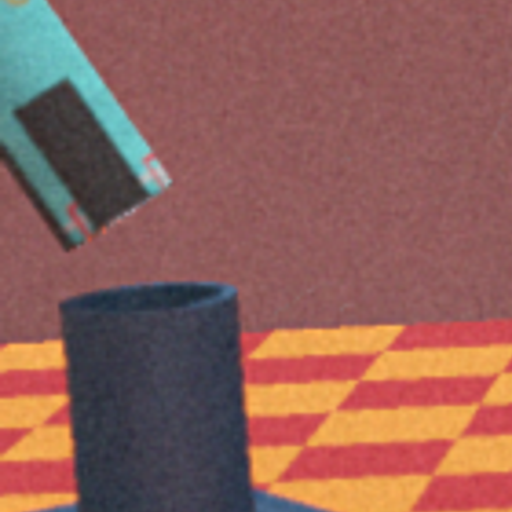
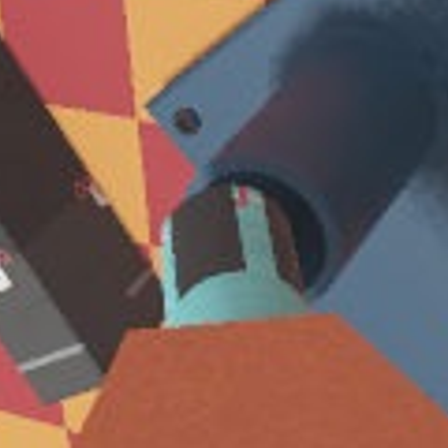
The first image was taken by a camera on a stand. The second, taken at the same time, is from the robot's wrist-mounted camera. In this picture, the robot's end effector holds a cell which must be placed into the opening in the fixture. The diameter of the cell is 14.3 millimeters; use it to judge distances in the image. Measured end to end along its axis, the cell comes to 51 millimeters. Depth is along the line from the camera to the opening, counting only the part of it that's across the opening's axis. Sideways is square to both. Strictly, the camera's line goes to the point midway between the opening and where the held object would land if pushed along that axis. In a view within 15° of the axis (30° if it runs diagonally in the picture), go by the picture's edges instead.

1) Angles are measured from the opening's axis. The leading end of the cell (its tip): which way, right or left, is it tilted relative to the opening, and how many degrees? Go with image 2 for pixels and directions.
Left, 25°

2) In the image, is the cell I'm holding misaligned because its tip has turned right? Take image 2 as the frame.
No

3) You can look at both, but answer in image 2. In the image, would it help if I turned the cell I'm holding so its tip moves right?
Yes

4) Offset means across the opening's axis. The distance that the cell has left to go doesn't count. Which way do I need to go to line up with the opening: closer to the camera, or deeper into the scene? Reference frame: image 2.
Deeper into the scene.

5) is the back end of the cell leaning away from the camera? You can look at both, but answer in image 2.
no
